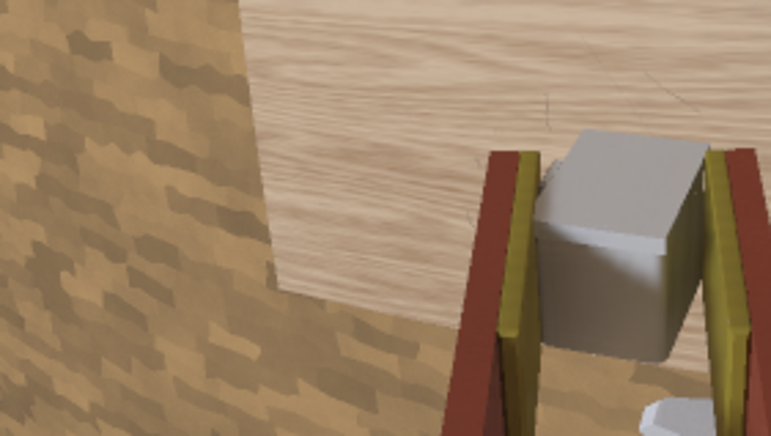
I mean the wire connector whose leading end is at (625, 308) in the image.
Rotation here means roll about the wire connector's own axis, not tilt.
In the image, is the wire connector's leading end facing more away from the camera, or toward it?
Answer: away
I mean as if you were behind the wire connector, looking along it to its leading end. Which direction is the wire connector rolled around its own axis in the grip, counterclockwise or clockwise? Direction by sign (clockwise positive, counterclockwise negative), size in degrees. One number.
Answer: 17
